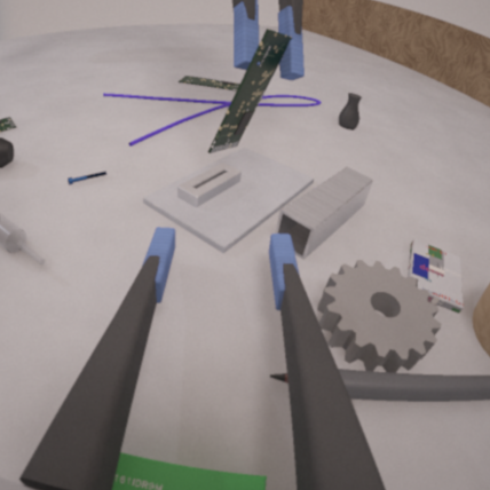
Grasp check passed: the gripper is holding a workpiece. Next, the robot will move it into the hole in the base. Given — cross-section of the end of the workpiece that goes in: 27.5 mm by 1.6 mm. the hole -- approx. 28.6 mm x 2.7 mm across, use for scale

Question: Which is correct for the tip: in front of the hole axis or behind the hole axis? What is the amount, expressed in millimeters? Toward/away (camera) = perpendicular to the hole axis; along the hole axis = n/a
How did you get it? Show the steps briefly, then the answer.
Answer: Tip at [222, 149], hole at [211, 178]
Gap along the axis ≈ 19.4 mm
Pushed straight in, it lands at [219, 180]
Its miss has a component of 1.1 px toward the viewer
Scale that way ≈ 0.91 px/mm
Offset = 1.1 / 0.91 = 1.2 mm
=> In front, 1.2 mm

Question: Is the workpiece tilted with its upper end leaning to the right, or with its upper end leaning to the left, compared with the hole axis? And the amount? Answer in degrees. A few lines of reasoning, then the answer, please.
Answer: Tip at [222, 149]
50 mm back along its center line: [263, 66]
If it were straight, that would be at [233, 58]
The difference has a component of 31.4 px to the right
At about 2.06 px/mm, that's 31.4 / 2.06 = 15.2 mm
Its upper end leans asin(15.2 / 50) = 18° that way, so its tip points to the left
=> Right, 18 deg

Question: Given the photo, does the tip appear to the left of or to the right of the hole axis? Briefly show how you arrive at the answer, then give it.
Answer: Tip at [222, 149], hole at [211, 178]
Gap along the axis ≈ 19.4 mm
Pushed straight in, it lands at [219, 180]
Its miss has a component of 8.3 px to the right
Scale that way ≈ 1.77 px/mm
Offset = 8.3 / 1.77 = 4.7 mm
=> Right

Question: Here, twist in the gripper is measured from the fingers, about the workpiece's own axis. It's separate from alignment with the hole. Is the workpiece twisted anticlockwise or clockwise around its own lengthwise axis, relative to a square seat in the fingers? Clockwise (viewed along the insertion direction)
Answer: Anticlockwise
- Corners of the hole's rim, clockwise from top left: [192, 186], [224, 168], [228, 170], [196, 188]
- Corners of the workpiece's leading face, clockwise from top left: [207, 152], [234, 145], [237, 146], [209, 154]
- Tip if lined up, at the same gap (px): [214, 147]
